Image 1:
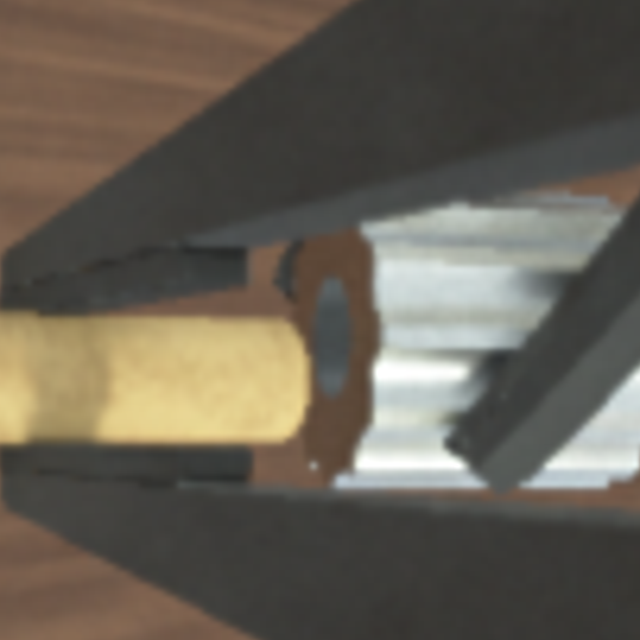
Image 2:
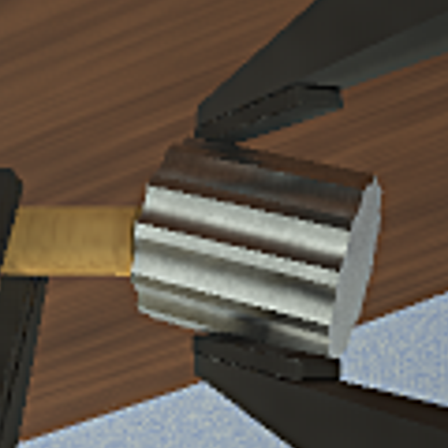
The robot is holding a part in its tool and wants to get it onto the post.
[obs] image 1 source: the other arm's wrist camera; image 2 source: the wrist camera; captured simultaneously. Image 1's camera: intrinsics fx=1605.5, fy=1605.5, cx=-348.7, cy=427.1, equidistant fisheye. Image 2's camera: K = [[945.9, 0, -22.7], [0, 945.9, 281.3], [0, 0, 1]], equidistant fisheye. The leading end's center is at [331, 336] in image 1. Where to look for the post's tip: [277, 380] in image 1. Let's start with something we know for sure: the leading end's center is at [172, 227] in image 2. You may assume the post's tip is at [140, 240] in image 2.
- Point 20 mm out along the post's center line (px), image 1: [513, 382]
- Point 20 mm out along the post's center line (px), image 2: [318, 242]
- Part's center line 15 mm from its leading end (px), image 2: [303, 259]
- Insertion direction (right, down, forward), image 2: [-0.90, -0.02, 0.44]
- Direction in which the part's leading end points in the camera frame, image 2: [-0.82, -0.24, 0.52]
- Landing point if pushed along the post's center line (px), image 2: [134, 227]
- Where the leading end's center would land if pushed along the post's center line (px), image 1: [277, 335]
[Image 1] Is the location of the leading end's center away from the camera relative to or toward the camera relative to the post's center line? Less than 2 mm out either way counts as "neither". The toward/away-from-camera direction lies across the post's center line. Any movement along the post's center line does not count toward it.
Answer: neither
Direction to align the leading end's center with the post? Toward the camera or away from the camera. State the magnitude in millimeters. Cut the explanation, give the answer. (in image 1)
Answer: Toward, 0.1 mm
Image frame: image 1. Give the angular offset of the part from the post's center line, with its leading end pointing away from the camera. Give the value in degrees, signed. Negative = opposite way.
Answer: 14
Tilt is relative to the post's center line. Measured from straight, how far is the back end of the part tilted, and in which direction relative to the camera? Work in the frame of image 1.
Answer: 14°, toward the camera
